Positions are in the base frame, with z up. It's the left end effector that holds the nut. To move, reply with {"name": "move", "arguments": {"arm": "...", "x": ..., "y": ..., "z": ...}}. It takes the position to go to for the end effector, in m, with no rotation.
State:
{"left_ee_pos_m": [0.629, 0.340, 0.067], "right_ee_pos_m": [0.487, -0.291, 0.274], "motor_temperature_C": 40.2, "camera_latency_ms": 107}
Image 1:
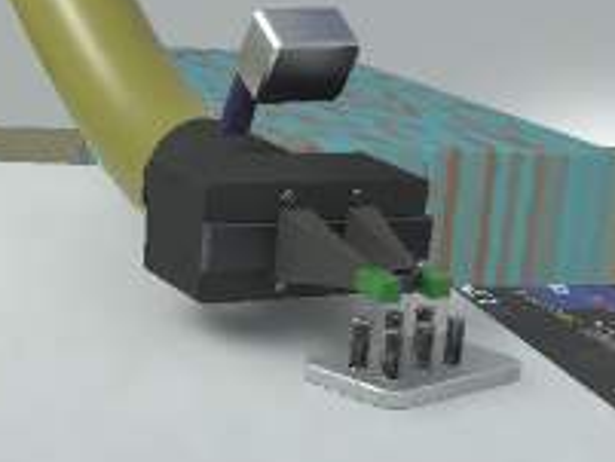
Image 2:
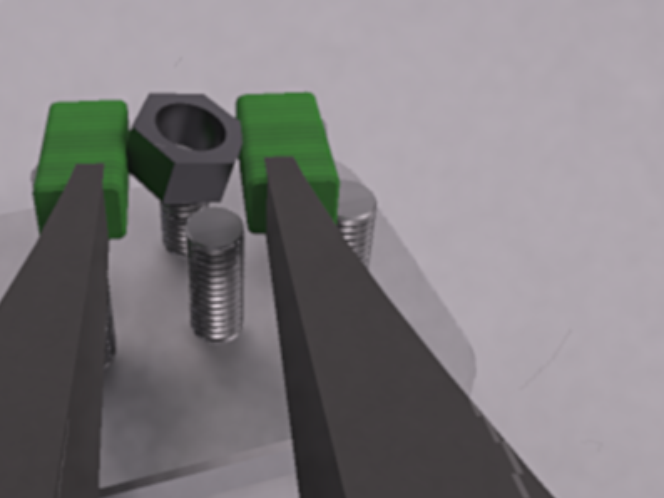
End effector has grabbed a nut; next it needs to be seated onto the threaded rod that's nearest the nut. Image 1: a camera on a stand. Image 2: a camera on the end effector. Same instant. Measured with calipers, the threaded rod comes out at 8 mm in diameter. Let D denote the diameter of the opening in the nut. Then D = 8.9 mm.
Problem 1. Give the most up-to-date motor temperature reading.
40.2 C
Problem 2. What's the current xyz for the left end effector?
[0.629, 0.340, 0.067]
